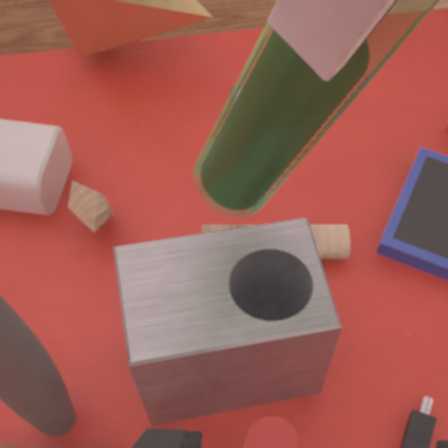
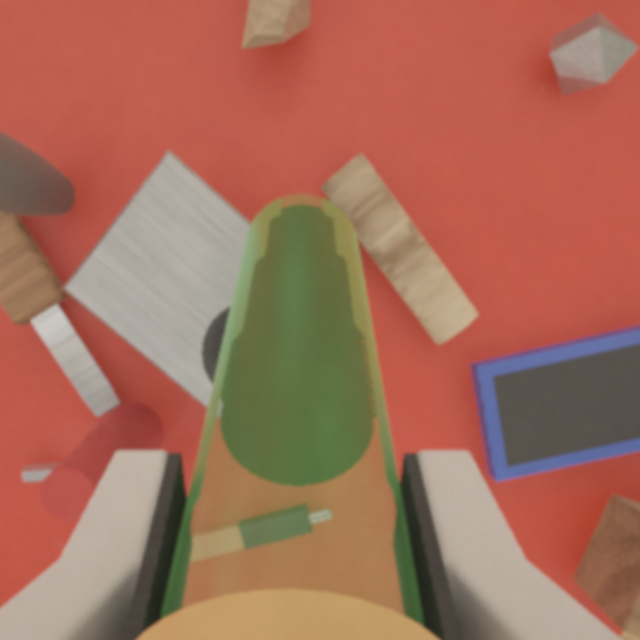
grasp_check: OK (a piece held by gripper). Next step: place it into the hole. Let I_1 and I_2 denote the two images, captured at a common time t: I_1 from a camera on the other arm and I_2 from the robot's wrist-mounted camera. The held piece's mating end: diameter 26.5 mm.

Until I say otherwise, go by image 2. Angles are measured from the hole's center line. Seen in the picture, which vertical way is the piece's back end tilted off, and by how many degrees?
Down, 22°
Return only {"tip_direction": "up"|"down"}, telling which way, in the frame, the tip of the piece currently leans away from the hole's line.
{"tip_direction": "up"}
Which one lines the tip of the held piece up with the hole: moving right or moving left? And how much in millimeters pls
left, 13 mm
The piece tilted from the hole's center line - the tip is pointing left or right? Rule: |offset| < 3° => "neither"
neither
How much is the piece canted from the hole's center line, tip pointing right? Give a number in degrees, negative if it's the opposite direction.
1
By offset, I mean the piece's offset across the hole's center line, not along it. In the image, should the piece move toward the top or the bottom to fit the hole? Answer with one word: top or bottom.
bottom
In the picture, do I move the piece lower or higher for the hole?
Move it lower in the picture.
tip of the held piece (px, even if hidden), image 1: (232, 180)
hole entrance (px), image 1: (271, 283)
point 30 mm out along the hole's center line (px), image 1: (275, 232)
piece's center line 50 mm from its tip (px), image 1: (286, 99)
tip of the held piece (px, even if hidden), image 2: (301, 250)
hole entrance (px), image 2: (254, 354)
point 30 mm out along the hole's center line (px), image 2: (246, 367)
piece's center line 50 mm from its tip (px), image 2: (299, 350)
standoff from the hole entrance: 22 mm
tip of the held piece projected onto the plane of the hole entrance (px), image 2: (300, 254)
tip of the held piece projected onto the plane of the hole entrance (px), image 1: (232, 221)
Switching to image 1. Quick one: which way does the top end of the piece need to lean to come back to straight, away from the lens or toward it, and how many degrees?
Away from the lens, 14°
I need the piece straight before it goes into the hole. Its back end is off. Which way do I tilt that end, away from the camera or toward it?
Away from the camera.
